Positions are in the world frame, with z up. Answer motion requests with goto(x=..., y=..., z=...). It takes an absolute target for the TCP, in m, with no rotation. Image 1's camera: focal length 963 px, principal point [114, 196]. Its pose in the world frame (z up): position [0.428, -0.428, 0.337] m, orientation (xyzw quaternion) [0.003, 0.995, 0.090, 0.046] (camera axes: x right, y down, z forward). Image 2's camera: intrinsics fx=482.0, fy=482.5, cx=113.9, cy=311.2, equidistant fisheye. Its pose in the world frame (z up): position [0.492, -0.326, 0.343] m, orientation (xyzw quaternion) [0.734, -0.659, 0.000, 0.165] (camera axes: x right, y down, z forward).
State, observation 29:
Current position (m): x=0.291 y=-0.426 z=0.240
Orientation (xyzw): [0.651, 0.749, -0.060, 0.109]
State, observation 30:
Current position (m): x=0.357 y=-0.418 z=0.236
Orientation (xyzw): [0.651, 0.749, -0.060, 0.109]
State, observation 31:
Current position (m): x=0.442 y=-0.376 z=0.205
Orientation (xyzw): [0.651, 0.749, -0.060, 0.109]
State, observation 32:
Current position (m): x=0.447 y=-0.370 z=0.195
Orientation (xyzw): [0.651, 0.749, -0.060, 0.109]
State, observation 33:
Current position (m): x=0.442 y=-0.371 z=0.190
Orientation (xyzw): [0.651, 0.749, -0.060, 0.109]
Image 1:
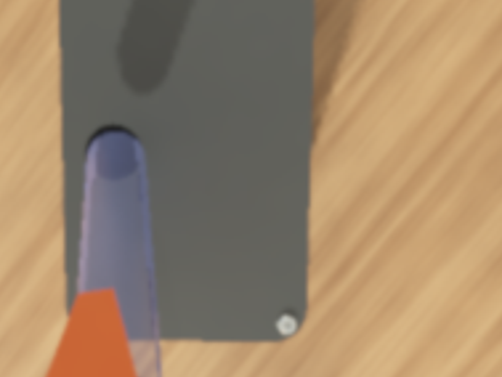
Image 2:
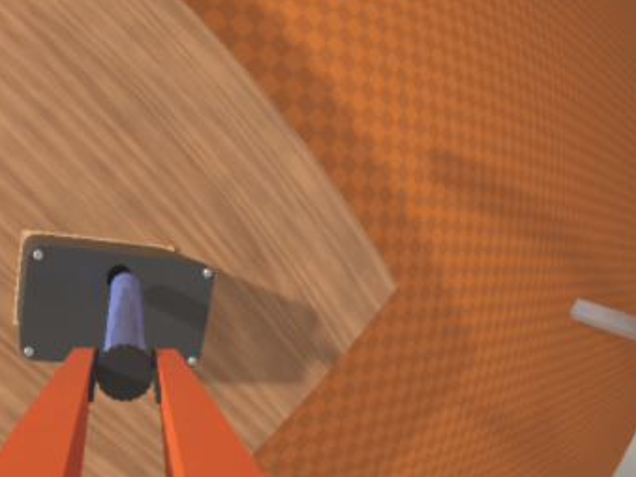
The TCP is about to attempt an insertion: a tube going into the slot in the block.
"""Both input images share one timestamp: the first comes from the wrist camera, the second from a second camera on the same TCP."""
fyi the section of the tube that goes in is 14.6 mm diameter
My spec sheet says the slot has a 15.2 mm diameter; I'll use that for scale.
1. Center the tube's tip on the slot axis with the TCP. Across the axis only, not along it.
goto(x=0.444, y=-0.371, z=0.190)
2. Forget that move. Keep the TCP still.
goto(x=0.442, y=-0.371, z=0.190)
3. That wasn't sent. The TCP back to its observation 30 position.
goto(x=0.357, y=-0.418, z=0.236)
